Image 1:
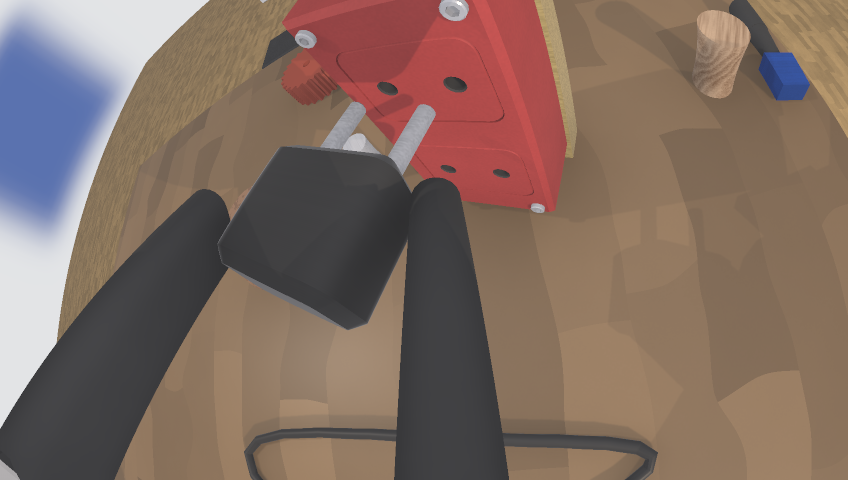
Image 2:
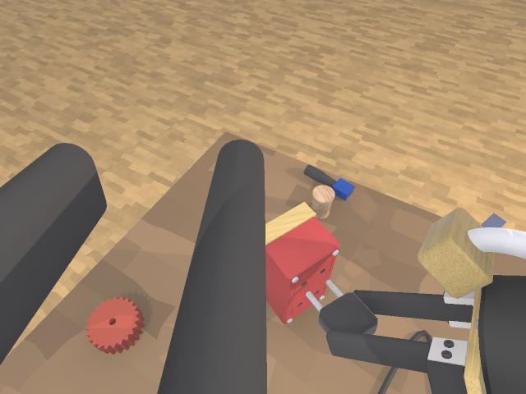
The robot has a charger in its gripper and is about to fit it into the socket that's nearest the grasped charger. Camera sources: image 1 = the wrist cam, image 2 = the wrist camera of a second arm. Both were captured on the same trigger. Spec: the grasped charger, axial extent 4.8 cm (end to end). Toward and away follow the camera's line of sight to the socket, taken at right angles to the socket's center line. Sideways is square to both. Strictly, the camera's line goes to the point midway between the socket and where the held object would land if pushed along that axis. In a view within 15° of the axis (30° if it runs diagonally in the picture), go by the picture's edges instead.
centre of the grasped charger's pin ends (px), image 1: (391, 107)
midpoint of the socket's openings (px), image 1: (419, 86)
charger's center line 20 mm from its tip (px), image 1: (348, 174)
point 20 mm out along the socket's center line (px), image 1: (392, 156)
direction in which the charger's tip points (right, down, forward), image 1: [0.40, -0.85, 0.35]
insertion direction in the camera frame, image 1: [0.30, -0.93, 0.23]
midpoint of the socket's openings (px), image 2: (313, 277)
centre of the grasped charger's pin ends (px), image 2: (317, 286)
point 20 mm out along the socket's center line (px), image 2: (330, 297)
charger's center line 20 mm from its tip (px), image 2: (334, 306)
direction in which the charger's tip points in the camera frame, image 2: [-0.52, -0.55, 0.66]
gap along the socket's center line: 8.7 mm
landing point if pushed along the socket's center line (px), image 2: (310, 278)
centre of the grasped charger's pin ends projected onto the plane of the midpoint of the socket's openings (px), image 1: (403, 80)
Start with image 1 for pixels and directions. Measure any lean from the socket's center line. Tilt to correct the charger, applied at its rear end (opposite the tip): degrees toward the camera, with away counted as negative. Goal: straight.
-6°
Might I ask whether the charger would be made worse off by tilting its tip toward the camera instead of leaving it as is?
No
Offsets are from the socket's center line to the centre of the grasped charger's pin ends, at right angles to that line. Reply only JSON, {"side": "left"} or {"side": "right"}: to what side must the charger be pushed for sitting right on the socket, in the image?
{"side": "right"}
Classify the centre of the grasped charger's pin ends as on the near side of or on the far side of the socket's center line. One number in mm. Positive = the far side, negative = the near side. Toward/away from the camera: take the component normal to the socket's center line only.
0.0
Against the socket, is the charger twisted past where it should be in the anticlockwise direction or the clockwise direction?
clockwise
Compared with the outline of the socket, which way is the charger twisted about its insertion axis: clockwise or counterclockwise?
It's twisted clockwise.
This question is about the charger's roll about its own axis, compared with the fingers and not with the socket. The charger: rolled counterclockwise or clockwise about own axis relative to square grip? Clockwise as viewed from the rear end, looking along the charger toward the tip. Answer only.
counterclockwise
